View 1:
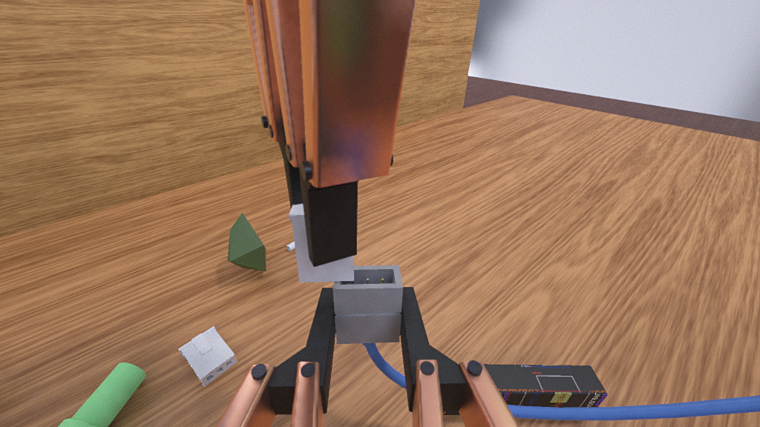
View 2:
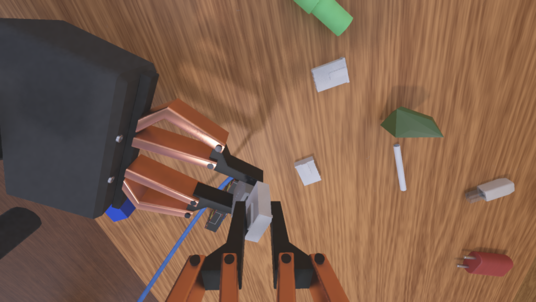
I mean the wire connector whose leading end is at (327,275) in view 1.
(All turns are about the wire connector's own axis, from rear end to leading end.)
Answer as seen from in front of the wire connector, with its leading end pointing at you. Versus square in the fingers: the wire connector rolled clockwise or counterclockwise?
Counterclockwise
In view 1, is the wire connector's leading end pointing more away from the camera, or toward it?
Away
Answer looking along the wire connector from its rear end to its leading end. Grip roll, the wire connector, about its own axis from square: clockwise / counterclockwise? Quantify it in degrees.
Clockwise, 23°
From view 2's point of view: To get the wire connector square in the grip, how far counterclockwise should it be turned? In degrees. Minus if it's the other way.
23
